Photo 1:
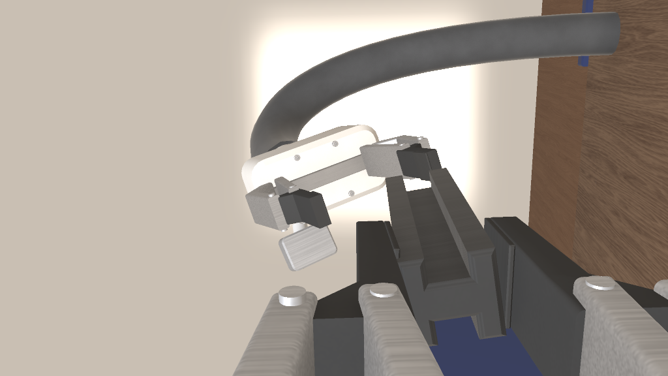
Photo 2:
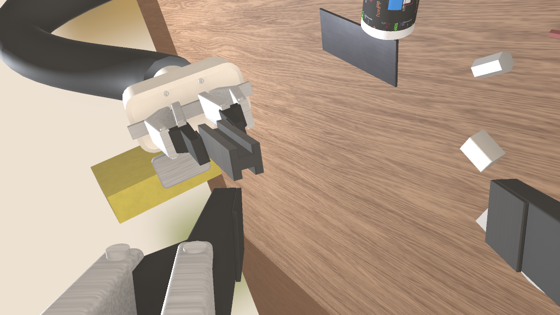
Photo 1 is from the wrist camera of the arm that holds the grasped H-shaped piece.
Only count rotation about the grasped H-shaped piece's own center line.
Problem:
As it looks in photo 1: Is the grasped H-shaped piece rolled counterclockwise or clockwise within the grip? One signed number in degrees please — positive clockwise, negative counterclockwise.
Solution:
-9
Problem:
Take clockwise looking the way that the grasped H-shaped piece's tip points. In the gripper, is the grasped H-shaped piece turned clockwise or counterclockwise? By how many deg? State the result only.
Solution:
Counterclockwise, 9°
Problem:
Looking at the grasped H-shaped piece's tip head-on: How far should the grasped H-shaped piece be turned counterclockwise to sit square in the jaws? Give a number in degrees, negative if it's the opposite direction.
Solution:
9
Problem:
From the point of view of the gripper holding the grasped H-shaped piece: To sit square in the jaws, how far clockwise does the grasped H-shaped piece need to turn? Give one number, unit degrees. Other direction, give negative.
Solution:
9
